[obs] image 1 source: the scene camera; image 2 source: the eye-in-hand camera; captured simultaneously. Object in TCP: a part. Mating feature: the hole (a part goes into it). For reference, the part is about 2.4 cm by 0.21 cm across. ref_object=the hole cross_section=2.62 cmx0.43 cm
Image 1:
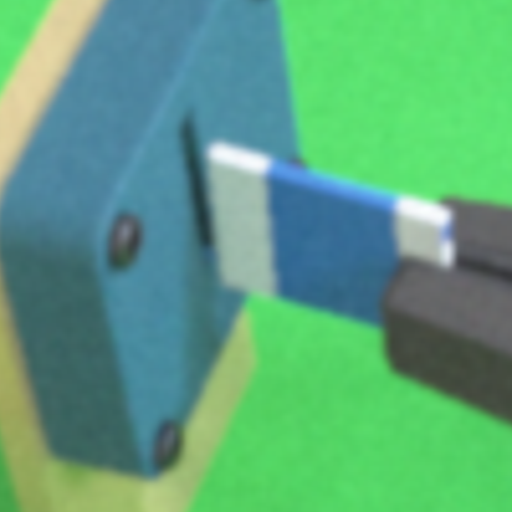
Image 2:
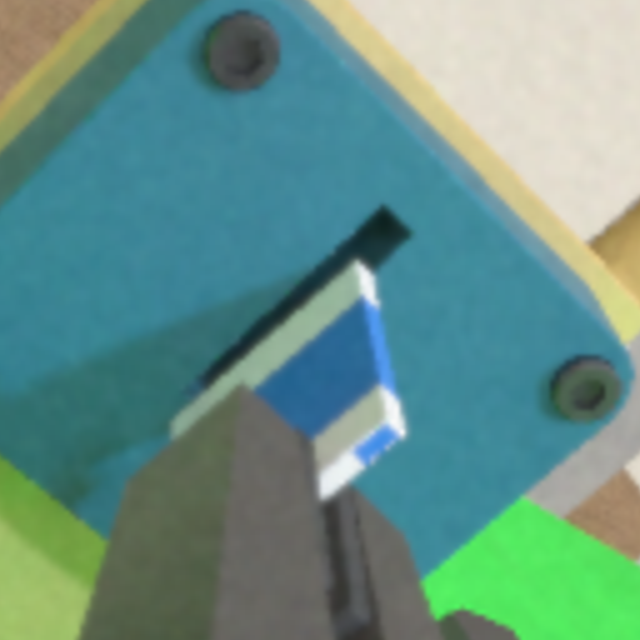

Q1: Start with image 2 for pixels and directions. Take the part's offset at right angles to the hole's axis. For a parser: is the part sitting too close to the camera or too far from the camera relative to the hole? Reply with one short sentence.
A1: It is too far from the camera.
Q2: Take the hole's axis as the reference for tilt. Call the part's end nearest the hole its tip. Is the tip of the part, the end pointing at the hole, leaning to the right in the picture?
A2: Yes
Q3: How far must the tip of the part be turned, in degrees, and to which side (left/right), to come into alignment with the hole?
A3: 4 degrees, left
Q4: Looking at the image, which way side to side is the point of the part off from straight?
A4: Right
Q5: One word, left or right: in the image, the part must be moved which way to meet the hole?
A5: right
